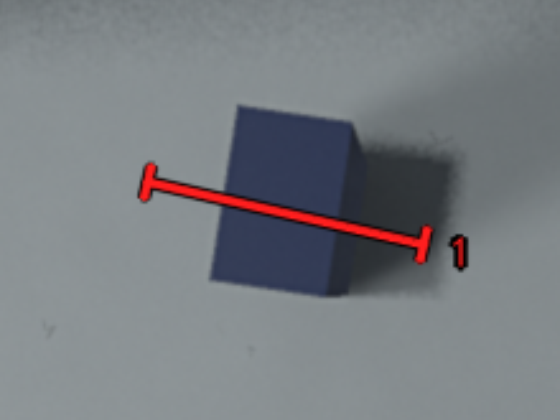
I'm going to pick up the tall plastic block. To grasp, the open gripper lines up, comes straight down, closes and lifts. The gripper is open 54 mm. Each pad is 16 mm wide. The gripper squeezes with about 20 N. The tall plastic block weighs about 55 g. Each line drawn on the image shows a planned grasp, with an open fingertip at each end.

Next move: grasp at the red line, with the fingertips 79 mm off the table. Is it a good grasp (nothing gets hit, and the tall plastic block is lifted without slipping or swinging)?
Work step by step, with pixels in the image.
Open fingertips: (147, 182) and (423, 244)
Way in: clear.
The fingers overlap it by 4 mm from their tips.
Width at the pads: 22 mm
Once gripped, the pads press on it head-on.
Weight: about 55 g
Center of mass: (300, 214), 2 mm horizontally from the middle of where it's gripped
The pads can hold that.
Answer: Yes.
